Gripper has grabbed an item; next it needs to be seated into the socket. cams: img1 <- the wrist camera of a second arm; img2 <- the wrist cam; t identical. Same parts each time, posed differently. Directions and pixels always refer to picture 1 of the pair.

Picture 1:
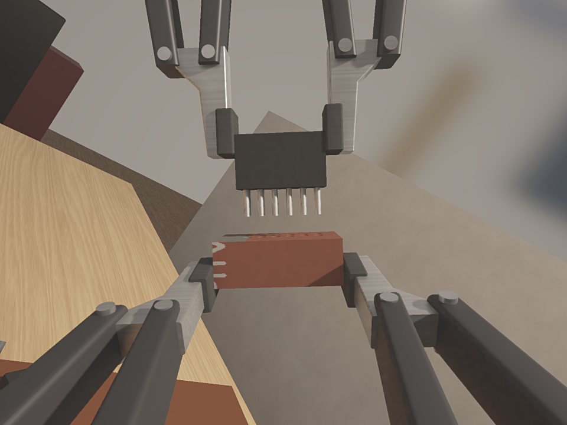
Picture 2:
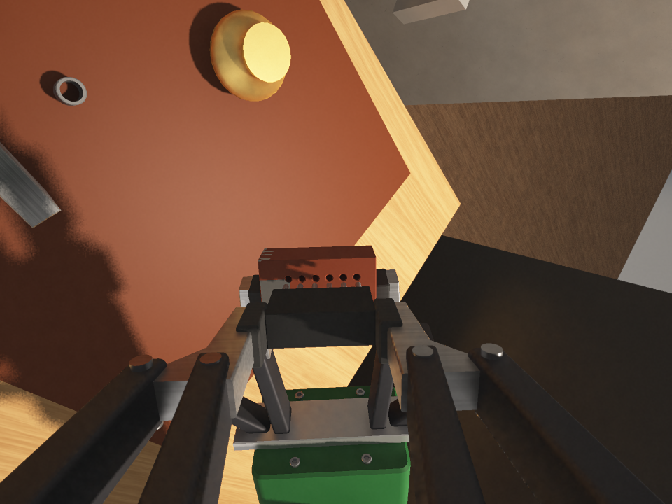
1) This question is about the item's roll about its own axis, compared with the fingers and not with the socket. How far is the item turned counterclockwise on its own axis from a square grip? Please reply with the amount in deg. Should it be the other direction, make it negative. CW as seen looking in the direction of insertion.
0
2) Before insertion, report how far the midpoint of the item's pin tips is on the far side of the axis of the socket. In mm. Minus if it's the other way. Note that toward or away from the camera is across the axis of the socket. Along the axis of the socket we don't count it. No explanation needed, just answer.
0.0
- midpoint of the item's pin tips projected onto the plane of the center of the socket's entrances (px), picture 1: [283, 235]

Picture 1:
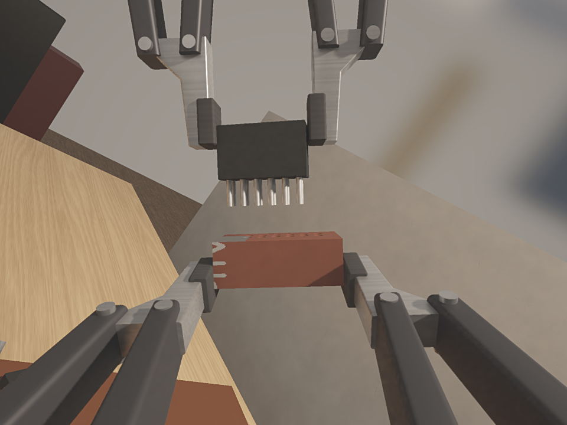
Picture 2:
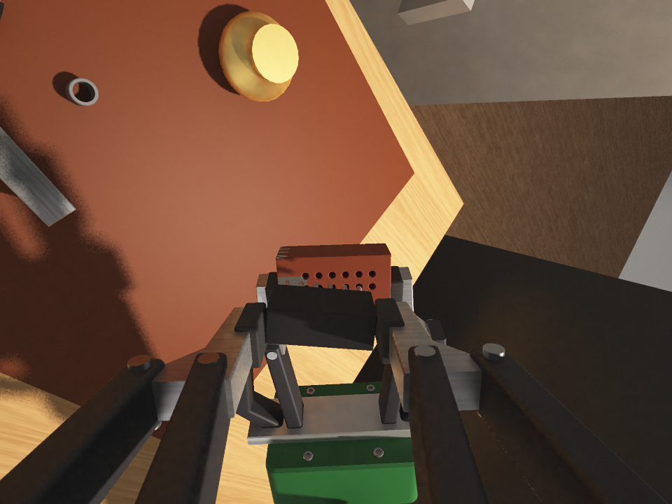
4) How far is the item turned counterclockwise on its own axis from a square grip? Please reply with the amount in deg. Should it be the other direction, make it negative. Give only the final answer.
-7
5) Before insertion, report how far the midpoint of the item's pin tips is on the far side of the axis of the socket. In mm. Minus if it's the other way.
0.7
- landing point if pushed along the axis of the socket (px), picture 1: [266, 235]

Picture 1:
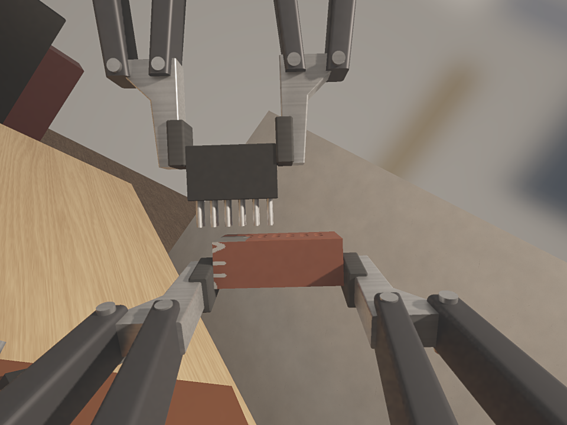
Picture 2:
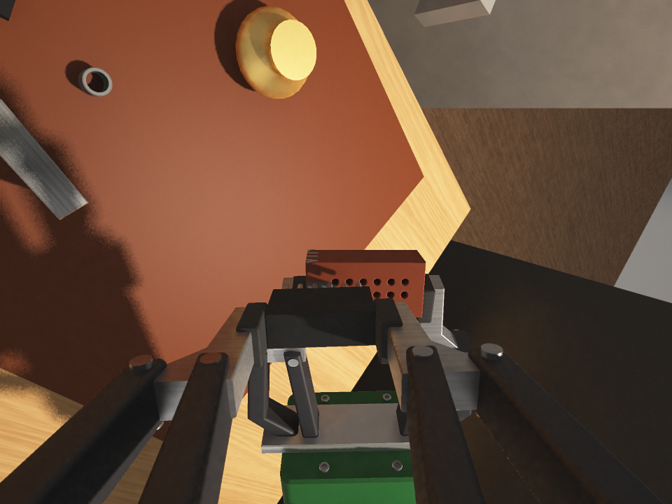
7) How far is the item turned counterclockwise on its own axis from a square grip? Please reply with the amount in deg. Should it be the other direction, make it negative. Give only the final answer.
0
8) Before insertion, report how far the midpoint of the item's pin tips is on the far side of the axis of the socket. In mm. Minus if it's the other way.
2.1
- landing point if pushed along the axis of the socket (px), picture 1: [236, 236]

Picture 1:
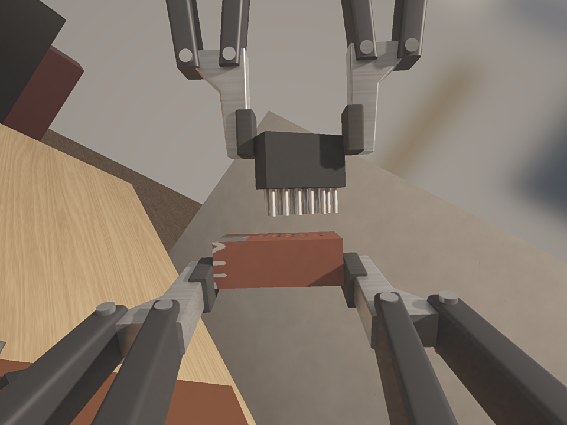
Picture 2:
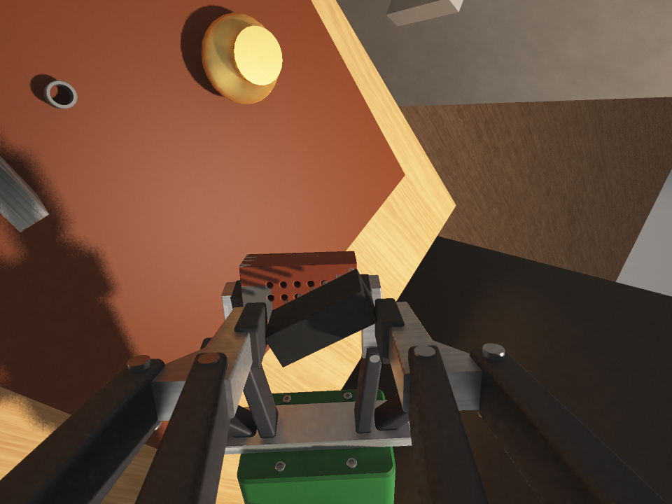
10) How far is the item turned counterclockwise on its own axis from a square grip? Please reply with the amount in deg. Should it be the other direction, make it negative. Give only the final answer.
26
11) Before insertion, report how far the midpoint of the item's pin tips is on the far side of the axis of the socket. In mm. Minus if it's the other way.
2.0
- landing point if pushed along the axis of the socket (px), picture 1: [302, 234]

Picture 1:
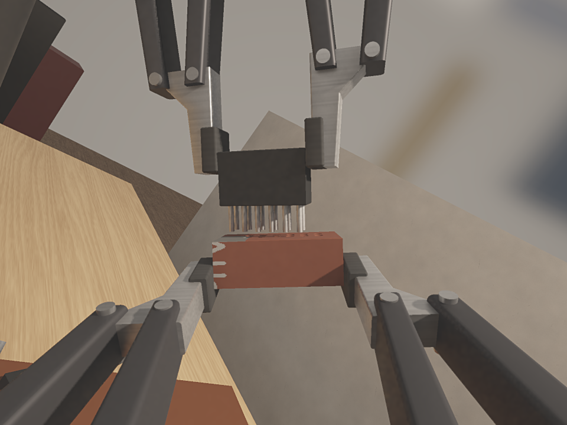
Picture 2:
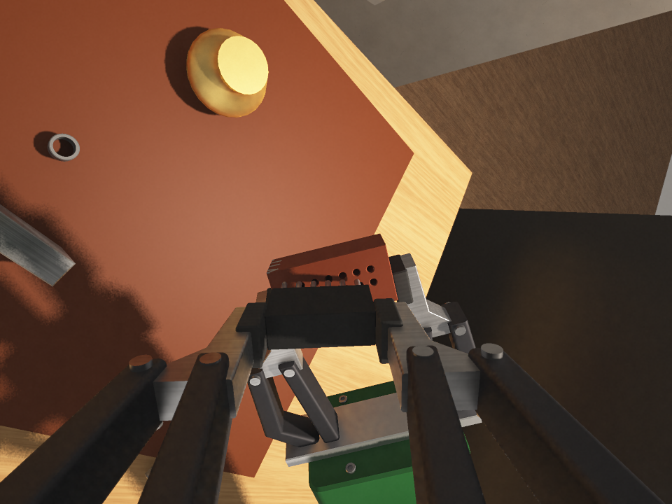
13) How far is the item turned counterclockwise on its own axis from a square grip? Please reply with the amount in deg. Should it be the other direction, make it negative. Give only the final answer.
0
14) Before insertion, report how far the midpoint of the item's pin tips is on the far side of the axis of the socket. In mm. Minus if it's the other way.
0.5
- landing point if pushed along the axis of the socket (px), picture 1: [267, 236]
